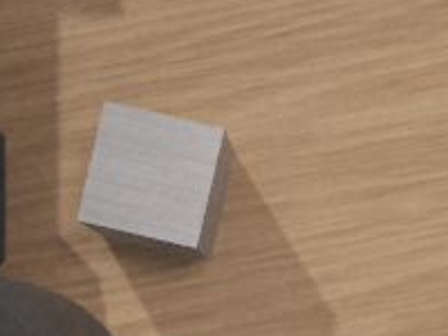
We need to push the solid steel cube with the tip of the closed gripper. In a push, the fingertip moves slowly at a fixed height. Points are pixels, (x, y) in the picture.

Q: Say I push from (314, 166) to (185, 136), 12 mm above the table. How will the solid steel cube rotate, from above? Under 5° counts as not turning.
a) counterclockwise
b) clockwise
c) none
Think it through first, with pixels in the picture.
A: In the picture, it goes mostly left.
The center of mass is at (160, 185).
The push's line passes above the center of mass.
Pushing left, above the center of mass, turns it counterclockwise.
Answer: a
